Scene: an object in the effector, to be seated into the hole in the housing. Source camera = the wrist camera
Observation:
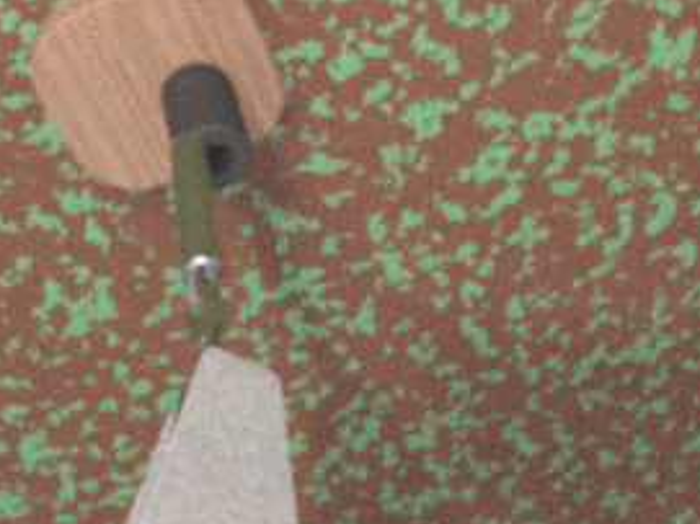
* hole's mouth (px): (214, 160)
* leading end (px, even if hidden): (187, 144)
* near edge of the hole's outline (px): (210, 144)
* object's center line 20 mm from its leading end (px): (199, 242)
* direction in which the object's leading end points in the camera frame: [-0.20, -0.65, 0.73]
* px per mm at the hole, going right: 6.9
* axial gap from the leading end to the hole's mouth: 1.8 mm
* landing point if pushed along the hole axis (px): (186, 137)
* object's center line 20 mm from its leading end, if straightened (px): (206, 227)
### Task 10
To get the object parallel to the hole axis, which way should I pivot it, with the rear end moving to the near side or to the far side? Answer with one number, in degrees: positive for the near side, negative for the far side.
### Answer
6.5
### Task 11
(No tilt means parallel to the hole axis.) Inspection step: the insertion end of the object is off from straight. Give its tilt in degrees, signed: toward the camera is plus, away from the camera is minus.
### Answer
6.5°
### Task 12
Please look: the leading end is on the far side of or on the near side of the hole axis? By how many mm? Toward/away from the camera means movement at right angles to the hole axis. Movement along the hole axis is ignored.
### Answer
4.9 mm to the near side
